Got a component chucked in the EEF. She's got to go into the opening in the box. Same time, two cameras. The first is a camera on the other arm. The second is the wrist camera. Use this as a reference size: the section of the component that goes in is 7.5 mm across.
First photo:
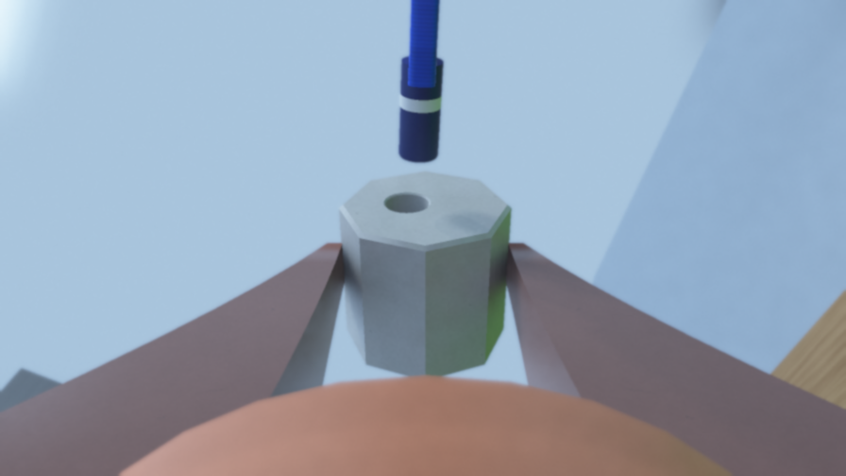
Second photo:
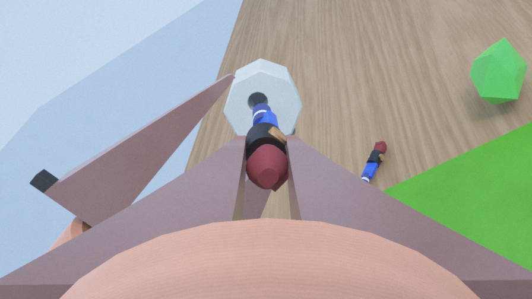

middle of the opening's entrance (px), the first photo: x=407, y=202
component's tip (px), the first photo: x=418, y=155
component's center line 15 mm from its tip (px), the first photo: x=421, y=77
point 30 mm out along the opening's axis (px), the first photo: x=404, y=48
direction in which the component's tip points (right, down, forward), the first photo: [-0.04, 0.87, 0.49]
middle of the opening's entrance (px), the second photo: x=257, y=102
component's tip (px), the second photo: x=261, y=111
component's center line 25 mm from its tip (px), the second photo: x=263, y=133
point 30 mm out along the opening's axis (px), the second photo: x=256, y=123
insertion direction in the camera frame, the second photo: [0.00, -0.34, 0.94]
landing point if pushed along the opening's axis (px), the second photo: x=262, y=105
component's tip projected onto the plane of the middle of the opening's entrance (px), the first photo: x=418, y=202
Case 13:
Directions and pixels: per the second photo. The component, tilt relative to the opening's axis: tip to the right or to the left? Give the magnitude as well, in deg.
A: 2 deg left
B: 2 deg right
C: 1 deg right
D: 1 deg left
A
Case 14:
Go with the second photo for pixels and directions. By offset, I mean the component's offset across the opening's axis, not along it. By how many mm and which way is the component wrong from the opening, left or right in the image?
1.7 mm right
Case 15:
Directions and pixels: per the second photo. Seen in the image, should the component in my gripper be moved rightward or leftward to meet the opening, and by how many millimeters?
Leftward, 1.7 mm
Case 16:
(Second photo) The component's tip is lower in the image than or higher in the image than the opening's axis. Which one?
lower
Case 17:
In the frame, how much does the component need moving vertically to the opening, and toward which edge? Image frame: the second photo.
1.4 mm, toward the top edge
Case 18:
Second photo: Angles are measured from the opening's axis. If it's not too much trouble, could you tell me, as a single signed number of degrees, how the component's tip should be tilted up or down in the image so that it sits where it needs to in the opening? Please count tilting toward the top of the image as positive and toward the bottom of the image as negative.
-2°
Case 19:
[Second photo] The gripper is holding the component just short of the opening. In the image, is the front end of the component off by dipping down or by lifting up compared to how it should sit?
up
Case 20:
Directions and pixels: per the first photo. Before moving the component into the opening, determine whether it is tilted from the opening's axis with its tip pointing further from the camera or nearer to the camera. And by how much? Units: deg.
0 deg
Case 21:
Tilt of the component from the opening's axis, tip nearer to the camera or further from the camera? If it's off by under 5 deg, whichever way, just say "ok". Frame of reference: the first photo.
ok
